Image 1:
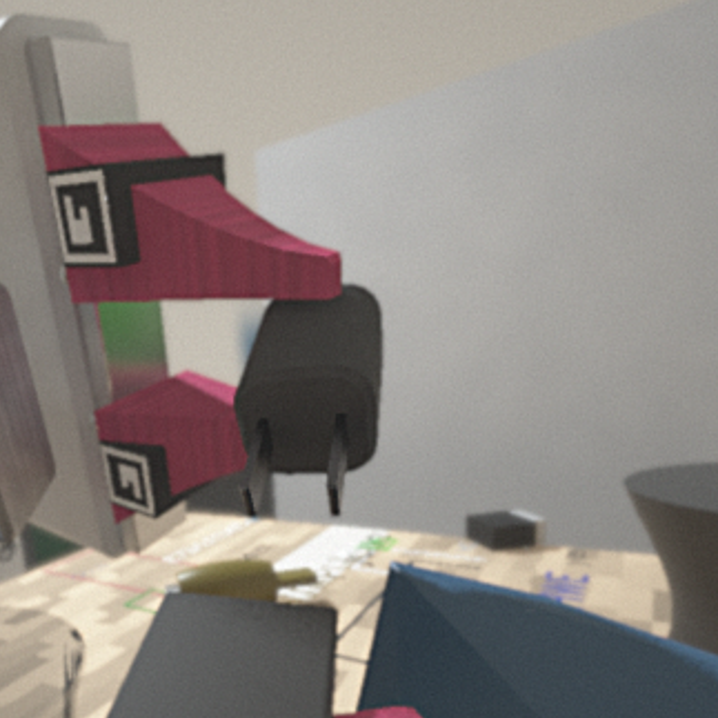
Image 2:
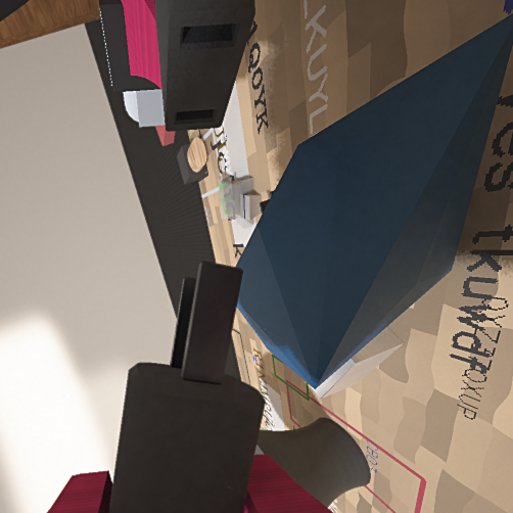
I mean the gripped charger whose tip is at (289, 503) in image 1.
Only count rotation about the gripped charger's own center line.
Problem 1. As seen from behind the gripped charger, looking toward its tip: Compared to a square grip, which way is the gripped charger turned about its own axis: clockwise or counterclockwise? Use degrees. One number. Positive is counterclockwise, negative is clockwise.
-5
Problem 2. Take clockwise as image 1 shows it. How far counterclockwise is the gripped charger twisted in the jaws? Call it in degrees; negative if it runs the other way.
5
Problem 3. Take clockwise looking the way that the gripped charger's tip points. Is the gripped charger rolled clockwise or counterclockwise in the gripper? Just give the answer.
Clockwise
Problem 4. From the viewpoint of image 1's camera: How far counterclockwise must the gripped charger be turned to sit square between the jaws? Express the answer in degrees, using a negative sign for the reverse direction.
-5
